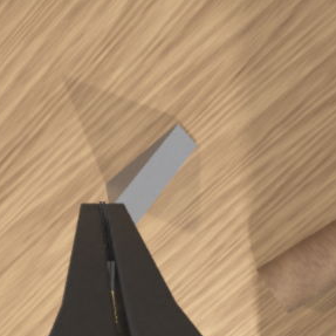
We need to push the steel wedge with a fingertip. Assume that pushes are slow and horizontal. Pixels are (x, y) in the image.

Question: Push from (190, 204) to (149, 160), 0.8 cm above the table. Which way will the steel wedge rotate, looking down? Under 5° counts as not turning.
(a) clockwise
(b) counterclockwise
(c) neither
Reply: b
